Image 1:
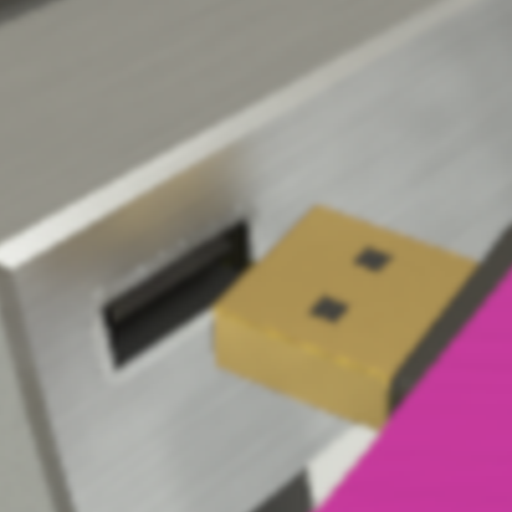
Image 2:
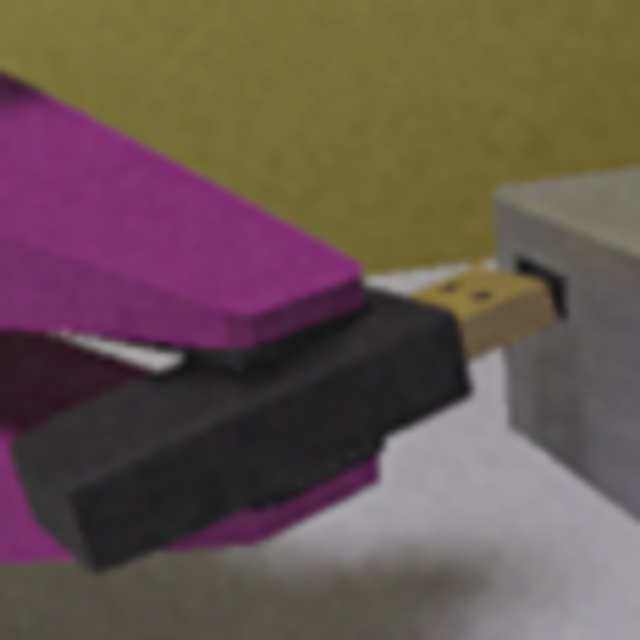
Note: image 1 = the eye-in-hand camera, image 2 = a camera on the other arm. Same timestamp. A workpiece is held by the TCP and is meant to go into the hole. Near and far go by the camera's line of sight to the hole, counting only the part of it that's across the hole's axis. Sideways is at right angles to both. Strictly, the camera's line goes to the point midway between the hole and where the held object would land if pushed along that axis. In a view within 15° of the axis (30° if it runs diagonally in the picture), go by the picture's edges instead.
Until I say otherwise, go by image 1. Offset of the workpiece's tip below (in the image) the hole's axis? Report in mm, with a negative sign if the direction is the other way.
-2.7
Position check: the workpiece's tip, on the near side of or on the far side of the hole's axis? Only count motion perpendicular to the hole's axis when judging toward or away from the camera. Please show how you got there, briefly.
Image 1: tip at (264, 281), hole at (181, 292)
Image 2: tip at (515, 292), hole at (540, 286)
Let g be the gap along the axis, d the offset away from image 1's camera, and s the offset downward in image 1
s ≈ -2.7 mm
In image 1 it looks 4.2 mm out along the axis: 0.75 g + 0.66 d + 0.01 s = 4.2
In image 2 it looks 2.5 mm out along the axis: 0.92 g - 0.19 d + 0.35 s = 2.5
Solving: g = 4.1 mm, d = 1.7 mm
Final answer: Far side
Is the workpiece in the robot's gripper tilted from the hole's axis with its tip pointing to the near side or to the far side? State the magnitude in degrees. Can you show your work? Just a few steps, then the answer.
If it were straight, the workpiece would be seen about 51° from end-on
It's seen about 67° from end-on
Its tail end leans 67 - 51 = 16° to the far side, so its tip points to the near side
Final answer: 16° to the near side
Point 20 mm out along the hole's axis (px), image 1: (449, 413)
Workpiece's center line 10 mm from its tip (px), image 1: (417, 339)
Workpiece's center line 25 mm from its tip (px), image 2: (302, 388)
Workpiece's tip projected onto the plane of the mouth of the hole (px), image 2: (553, 286)
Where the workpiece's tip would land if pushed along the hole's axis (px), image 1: (215, 259)
